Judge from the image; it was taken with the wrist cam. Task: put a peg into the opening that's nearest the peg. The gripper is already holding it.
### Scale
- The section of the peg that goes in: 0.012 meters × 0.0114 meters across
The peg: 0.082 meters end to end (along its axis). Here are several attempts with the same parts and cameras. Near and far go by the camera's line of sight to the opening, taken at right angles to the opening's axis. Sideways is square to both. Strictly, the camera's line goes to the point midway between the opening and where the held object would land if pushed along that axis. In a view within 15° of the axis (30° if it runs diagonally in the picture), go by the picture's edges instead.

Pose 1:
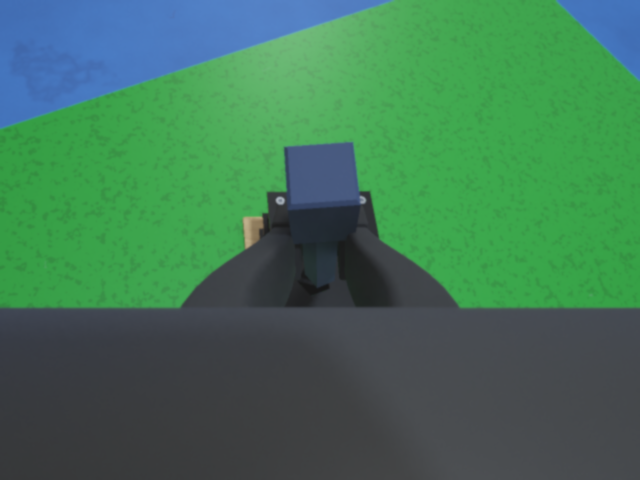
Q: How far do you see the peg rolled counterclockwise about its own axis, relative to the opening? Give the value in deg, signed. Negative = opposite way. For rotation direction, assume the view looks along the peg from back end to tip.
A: -2

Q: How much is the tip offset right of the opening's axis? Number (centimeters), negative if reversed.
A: 0.1

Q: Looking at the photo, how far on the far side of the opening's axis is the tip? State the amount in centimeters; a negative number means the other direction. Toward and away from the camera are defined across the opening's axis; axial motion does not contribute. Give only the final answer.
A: -0.1

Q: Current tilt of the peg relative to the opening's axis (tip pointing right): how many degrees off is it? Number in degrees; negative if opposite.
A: 8

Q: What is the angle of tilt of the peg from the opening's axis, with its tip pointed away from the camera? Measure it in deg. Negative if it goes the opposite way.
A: 10
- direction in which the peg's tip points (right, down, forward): [0.00, 0.36, 0.93]

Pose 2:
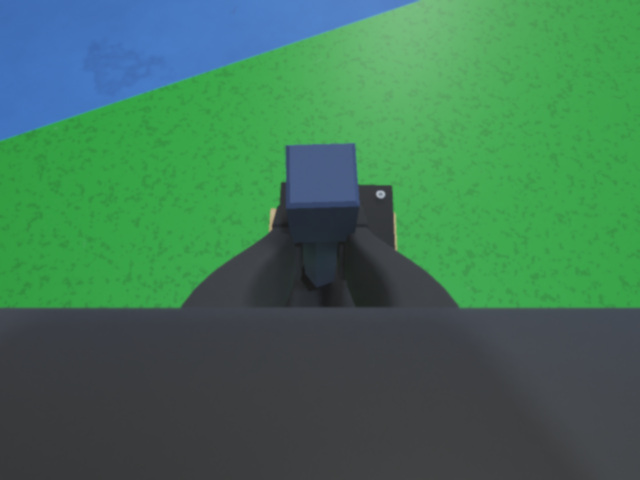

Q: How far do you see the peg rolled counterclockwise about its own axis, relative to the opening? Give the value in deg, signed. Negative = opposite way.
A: 3

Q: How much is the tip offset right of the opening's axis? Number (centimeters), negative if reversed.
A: 0.2

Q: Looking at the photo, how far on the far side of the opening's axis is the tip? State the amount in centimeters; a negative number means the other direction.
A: 0.0

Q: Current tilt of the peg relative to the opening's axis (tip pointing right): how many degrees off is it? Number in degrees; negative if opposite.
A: 1

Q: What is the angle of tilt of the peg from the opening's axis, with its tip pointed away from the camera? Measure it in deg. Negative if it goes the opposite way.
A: 5
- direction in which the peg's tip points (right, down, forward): [0.00, 0.36, 0.93]

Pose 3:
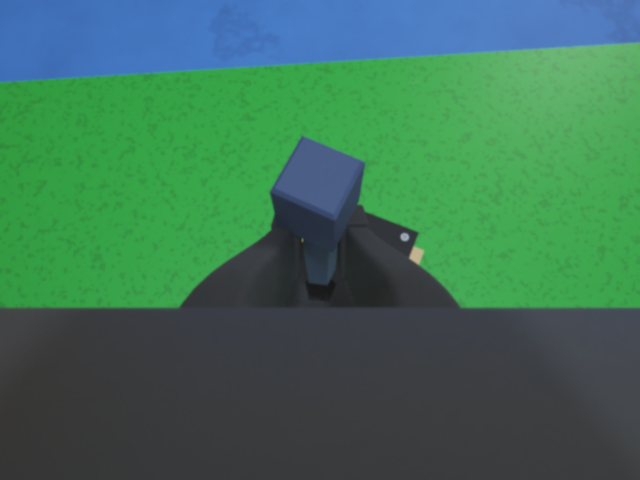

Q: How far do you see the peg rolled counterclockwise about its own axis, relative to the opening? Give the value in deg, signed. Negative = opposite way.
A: -3

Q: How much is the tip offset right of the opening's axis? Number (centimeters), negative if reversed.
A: 0.0

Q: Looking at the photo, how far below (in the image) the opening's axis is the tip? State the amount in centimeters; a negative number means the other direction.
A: 0.2

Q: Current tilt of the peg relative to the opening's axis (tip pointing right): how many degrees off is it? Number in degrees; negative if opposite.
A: 0

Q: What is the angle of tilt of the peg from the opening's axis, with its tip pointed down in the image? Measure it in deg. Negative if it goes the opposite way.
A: 0
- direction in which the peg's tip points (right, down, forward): [0.01, 0.35, 0.94]

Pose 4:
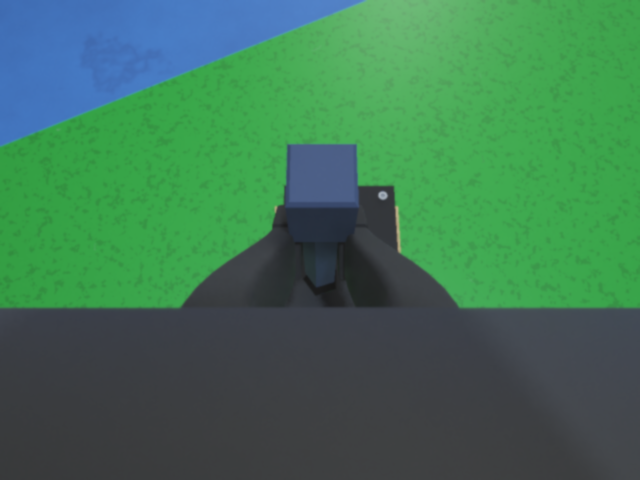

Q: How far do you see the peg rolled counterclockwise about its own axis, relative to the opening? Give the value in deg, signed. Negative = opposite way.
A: 0

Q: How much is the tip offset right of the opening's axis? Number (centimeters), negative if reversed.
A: 0.0

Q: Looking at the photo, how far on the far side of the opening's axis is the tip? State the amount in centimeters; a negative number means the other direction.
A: 0.0

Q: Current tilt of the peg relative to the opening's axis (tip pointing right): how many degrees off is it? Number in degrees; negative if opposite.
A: 0

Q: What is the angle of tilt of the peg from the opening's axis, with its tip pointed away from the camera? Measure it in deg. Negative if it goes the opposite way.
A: 0
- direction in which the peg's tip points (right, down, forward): [0.00, 0.36, 0.93]

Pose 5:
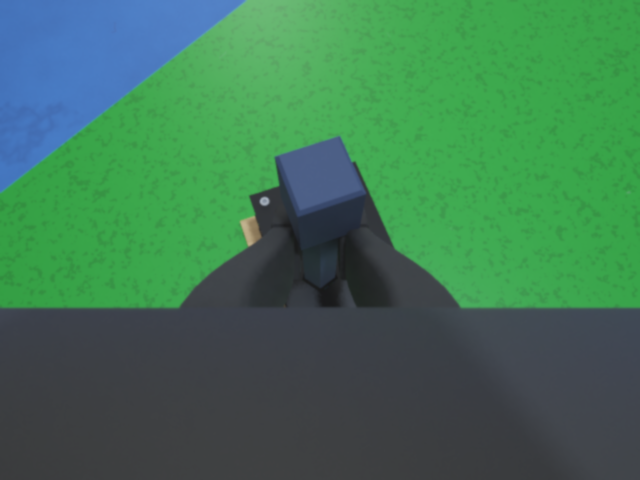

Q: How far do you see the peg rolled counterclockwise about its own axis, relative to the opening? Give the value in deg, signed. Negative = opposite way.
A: 0

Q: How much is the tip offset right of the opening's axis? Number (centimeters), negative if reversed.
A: 0.0

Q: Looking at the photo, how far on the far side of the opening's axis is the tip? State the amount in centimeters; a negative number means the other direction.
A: 0.0

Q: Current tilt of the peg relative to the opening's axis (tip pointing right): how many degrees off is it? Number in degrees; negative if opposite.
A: 0

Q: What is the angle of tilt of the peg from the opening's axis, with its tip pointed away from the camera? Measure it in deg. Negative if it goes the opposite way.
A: 0
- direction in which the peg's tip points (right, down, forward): [0.00, 0.36, 0.93]

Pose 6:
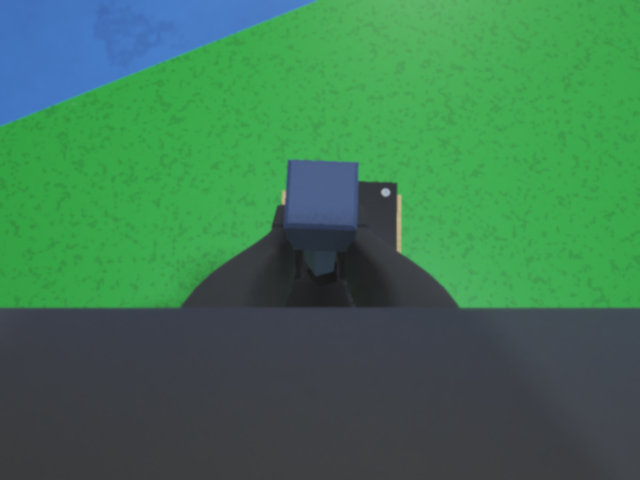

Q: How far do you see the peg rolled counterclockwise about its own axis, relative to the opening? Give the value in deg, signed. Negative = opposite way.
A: 0

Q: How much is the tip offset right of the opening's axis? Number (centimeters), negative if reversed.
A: -0.1

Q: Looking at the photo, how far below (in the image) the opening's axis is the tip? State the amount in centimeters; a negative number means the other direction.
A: 0.0

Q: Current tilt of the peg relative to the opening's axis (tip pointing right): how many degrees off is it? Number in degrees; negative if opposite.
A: 0

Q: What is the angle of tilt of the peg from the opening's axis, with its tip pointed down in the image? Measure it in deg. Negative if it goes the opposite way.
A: 0
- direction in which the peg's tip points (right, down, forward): [0.00, 0.25, 0.97]

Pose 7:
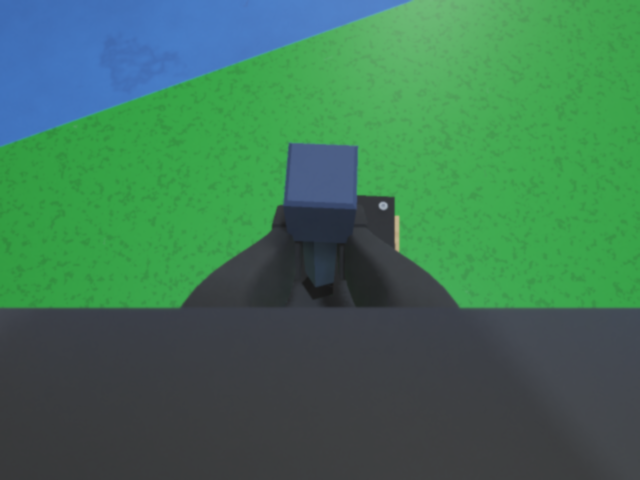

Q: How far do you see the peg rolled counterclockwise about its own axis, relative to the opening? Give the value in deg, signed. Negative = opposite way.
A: 0

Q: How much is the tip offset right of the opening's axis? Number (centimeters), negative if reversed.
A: 0.1

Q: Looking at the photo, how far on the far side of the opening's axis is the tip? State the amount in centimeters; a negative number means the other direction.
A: 0.0

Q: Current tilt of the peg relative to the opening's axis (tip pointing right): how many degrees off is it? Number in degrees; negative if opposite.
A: 0

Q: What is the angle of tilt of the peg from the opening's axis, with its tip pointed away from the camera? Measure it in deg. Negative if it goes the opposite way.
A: 0
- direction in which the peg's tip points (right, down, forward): [0.00, 0.36, 0.93]

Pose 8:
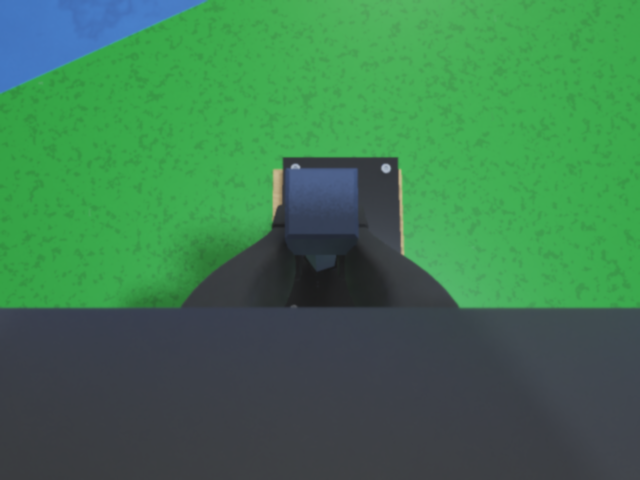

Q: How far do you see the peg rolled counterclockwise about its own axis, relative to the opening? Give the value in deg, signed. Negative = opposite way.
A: 0

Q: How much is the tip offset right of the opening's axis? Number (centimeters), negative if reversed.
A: 0.0

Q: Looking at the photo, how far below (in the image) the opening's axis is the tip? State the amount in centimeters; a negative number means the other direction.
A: 0.0

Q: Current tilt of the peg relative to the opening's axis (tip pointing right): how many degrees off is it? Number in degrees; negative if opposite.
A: 0

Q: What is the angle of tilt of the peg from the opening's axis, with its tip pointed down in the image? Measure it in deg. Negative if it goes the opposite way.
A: 0
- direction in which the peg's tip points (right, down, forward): [0.00, 0.20, 0.98]
